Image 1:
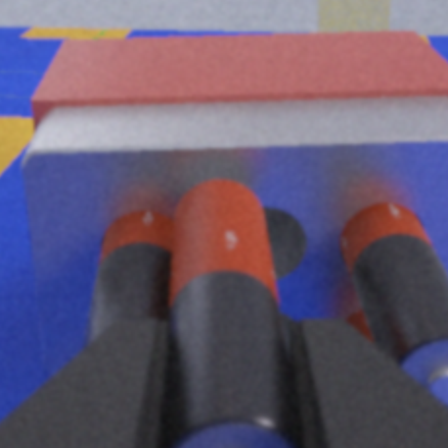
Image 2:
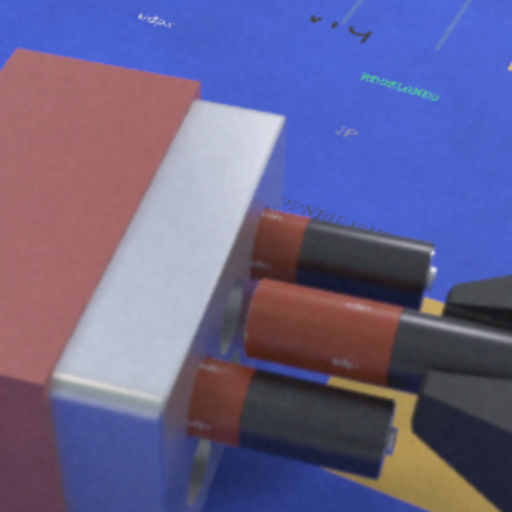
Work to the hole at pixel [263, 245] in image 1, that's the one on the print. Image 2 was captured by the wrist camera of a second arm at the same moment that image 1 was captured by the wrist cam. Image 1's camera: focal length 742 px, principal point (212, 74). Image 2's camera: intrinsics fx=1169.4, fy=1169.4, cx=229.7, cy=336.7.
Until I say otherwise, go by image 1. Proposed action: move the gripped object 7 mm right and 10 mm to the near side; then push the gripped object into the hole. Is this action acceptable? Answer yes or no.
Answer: No. That move goes the wrong way. Shift the gripped object 7 mm right and 10 mm to the far side. Then guide it straight in.
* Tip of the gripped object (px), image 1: (219, 218)
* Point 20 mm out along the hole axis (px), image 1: (276, 319)
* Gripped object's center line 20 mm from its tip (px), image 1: (223, 293)
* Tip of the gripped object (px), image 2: (254, 317)
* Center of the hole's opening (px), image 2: (231, 315)
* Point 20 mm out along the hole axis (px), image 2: (335, 338)
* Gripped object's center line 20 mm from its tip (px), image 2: (364, 341)
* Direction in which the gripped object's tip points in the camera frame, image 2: [-0.96, -0.21, 0.19]
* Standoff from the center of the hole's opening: 6 mm
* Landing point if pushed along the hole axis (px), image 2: (220, 310)
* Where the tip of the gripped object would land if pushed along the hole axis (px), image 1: (217, 199)
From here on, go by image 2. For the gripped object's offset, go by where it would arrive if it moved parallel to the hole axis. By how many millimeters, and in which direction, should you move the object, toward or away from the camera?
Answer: 12 mm away from the camera
